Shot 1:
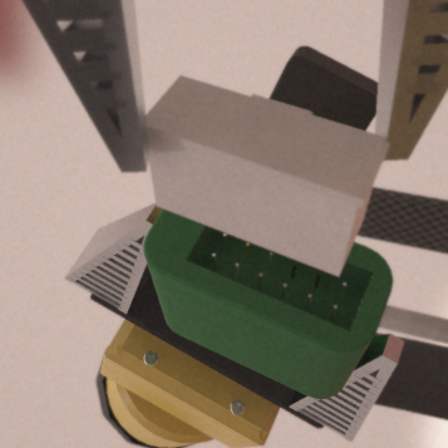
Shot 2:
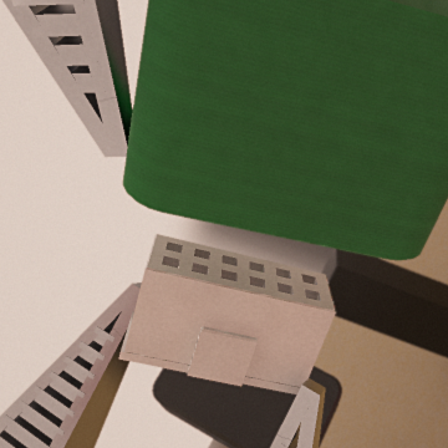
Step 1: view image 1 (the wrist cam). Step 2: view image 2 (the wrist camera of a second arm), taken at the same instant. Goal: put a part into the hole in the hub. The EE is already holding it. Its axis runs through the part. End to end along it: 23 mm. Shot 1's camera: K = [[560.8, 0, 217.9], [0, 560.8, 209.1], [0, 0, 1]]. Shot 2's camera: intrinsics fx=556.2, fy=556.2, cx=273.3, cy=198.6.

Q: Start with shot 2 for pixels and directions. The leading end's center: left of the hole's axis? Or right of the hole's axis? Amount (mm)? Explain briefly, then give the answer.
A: Leading end at [243, 271], hole at [293, 201]
Gap along the axis ≈ 18.9 mm
Pushed straight in, it lands at [265, 195]
Its miss has a component of 28.6 px left
Scale that way ≈ 5.18 px/mm
Offset = 28.6 / 5.18 = 5.5 mm
So: left, 5.5 mm
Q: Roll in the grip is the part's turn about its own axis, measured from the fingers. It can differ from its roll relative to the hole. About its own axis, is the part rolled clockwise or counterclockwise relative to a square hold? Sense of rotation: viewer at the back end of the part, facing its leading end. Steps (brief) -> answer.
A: Across its leading end, its midline runs from [150, 249] to [330, 291]
Square in the fingers, that would run from [167, 231] to [326, 314]
So it's rolled about 28° clockwise
So: clockwise
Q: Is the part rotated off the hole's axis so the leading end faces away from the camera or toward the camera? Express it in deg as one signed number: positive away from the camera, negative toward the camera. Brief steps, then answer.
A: Leading end at [243, 271]
20 mm back along its center line: [218, 345]
If it were straight, that would be at [223, 338]
The difference has a component of 8.8 px toward the camera
At about 3.26 px/mm, that's 8.8 / 3.26 = 2.7 mm
Its back end leans asin(2.7 / 20) = 8° that way, so its leading end points away from the camera
So: 8
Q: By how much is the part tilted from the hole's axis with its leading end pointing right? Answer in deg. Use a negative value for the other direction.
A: 1
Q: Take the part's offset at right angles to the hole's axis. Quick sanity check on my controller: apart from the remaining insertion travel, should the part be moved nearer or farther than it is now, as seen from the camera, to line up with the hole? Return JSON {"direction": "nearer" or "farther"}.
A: {"direction": "farther"}
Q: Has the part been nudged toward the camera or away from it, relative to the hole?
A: Toward it
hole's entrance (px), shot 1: [278, 266]
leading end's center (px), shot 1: [257, 214]
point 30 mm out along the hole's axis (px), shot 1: [287, 193]
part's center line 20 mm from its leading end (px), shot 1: [262, 141]
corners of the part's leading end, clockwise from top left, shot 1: [190, 161], [362, 221], [338, 277], [156, 206]
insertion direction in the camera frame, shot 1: [0.03, 0.53, 0.85]
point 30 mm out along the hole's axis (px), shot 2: [256, 314]
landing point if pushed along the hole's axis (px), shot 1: [255, 256]
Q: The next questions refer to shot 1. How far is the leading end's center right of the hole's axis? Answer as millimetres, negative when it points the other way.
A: -5.3
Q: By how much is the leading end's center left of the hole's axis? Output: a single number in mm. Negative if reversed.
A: 5.3
